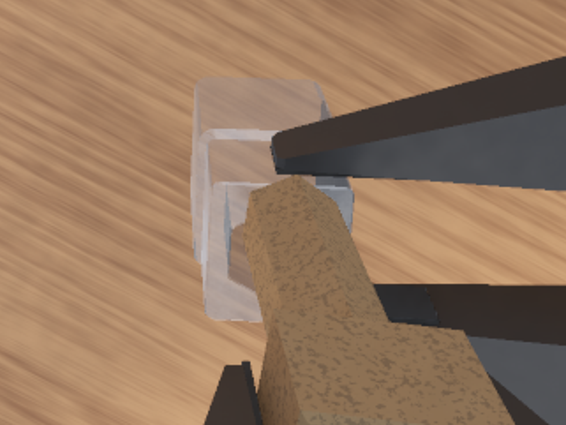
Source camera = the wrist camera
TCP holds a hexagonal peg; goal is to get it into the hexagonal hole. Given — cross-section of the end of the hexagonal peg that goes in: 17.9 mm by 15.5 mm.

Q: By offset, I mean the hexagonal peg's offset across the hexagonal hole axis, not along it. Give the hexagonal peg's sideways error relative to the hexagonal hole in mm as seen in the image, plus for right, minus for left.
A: +3.4 mm

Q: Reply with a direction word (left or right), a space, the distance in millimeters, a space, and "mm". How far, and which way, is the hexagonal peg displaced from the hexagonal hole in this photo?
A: right 3.4 mm

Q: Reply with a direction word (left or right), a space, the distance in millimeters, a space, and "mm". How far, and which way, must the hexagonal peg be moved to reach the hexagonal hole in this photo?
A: left 3.4 mm

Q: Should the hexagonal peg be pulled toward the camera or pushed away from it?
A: pushed

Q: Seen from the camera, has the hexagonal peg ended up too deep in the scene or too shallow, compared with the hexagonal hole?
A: Too shallow

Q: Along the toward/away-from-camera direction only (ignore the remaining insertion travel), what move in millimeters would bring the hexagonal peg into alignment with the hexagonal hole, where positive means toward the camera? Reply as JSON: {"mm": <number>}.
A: {"mm": -11.1}

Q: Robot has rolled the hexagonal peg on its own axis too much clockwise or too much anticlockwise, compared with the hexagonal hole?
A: clockwise

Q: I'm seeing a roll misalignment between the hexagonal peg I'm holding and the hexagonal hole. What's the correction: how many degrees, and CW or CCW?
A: 6° CCW

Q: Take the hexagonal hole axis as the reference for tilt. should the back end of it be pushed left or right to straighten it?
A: left

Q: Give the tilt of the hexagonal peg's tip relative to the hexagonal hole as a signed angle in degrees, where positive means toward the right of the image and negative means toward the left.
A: -3°
